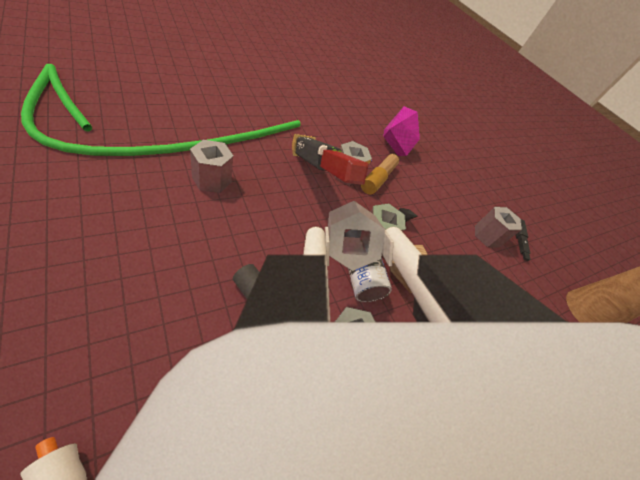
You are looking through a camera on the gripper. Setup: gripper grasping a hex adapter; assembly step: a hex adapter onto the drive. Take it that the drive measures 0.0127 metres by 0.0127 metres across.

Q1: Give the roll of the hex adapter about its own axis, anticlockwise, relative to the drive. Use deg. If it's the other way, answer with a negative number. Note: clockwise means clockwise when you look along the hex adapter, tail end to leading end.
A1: 4

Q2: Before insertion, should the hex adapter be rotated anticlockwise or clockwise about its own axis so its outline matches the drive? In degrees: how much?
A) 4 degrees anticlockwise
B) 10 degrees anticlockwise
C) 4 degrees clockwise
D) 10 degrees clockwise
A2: C

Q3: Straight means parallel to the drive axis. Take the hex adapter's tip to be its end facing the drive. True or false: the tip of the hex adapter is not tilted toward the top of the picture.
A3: True

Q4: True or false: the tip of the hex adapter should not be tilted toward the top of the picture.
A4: False

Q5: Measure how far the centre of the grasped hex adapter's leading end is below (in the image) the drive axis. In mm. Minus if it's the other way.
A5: 30.2

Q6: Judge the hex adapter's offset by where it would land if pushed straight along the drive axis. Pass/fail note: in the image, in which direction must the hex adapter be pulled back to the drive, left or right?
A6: Right

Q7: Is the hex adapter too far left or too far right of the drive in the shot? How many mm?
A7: Left, 4.4 mm

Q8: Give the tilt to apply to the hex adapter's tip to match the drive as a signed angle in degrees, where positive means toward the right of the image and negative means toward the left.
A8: -15°

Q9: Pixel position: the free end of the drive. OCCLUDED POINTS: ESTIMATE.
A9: (357, 173)

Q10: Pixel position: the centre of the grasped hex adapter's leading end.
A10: (350, 226)

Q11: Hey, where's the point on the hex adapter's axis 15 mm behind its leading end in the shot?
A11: (353, 234)

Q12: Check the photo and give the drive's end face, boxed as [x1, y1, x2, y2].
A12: [347, 162, 368, 183]

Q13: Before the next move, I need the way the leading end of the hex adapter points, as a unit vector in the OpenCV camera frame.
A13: [0.00, -0.31, 0.95]

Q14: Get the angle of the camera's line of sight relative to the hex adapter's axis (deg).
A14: 17

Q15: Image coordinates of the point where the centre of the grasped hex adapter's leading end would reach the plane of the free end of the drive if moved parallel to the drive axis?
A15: (348, 224)

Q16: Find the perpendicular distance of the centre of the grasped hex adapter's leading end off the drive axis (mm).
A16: 30.5
